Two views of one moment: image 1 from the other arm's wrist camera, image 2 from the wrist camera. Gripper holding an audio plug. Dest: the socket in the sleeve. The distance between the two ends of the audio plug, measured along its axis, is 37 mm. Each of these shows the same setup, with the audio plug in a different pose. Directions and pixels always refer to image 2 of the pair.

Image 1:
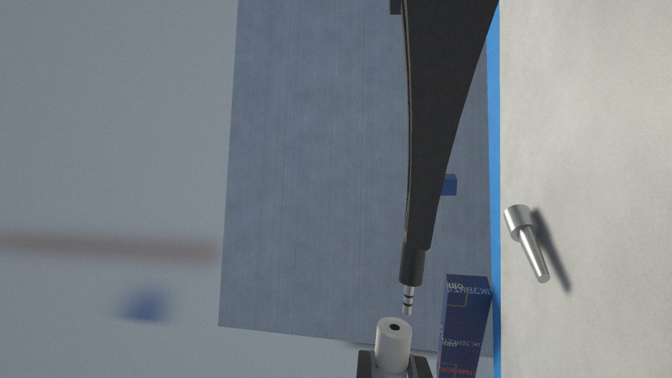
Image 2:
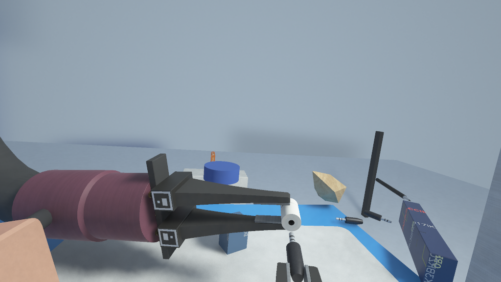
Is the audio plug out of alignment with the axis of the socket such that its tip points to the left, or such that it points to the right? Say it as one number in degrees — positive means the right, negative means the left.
-1
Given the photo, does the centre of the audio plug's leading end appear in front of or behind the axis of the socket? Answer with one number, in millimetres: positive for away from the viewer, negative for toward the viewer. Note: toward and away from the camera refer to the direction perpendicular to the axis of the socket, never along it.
3.9
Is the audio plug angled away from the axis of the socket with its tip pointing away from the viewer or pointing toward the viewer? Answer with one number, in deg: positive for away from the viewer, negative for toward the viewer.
0
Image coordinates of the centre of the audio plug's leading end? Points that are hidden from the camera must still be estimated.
(291, 233)
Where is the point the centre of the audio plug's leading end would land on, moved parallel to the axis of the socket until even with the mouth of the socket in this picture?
(290, 227)

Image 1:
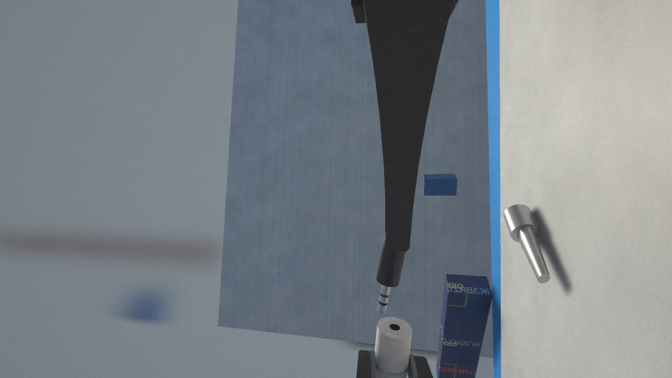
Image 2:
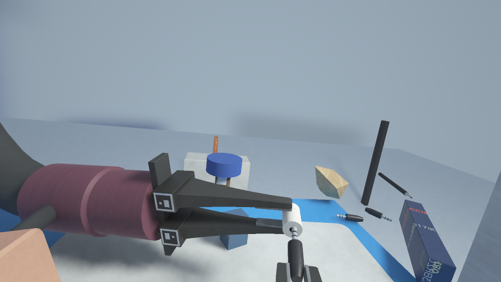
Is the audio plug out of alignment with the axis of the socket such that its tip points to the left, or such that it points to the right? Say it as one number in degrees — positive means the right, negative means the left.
2
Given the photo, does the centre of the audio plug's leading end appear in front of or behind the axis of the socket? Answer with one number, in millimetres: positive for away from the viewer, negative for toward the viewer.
-5.8
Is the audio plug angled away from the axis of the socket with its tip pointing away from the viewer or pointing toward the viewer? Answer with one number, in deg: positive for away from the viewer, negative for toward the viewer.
-5
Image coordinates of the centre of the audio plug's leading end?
(294, 227)
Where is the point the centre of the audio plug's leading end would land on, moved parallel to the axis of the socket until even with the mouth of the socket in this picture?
(293, 222)
